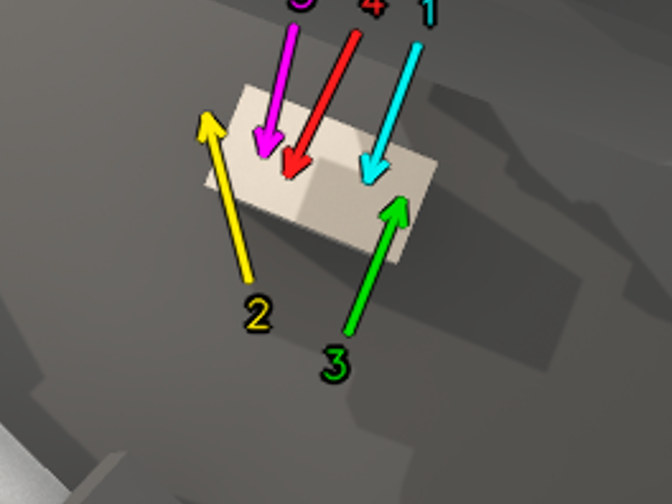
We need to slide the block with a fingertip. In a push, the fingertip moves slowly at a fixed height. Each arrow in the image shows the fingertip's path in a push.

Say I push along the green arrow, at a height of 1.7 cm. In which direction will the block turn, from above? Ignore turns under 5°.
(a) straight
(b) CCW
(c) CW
b
